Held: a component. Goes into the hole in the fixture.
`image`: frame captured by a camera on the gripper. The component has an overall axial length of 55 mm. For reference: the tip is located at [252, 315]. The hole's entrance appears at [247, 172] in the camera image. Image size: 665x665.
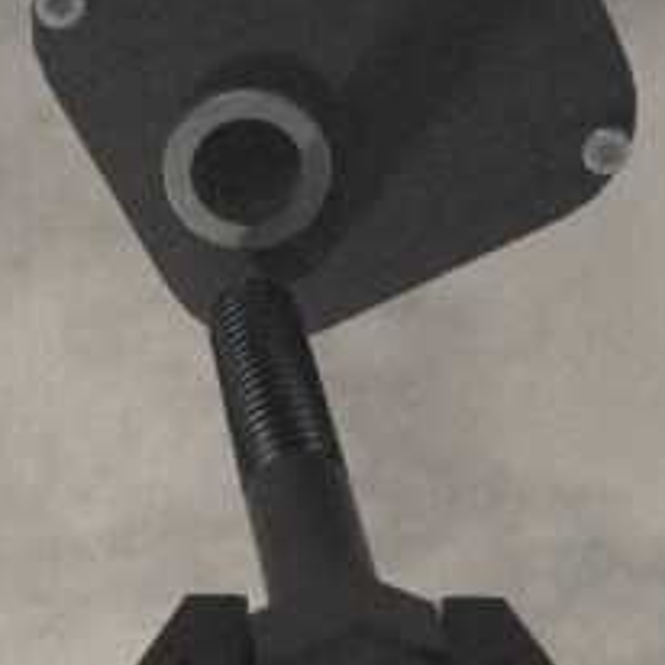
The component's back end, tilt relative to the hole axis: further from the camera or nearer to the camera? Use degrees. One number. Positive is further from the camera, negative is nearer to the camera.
10.5

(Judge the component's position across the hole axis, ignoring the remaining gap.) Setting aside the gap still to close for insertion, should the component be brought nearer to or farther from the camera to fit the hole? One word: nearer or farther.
nearer

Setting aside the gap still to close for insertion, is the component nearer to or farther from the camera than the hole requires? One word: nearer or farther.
farther

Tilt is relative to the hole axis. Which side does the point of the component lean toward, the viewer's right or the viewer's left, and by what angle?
The viewer's left, 6.2°

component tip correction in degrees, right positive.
6.2
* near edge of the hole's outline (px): [243, 118]
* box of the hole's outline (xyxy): [190, 118, 304, 225]
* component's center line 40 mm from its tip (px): [320, 581]
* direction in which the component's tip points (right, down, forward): [-0.15, -0.62, 0.77]
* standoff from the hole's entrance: 2.6 mm
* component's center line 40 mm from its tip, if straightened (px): [265, 518]
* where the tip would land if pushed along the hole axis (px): [251, 305]
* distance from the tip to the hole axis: 14.6 mm
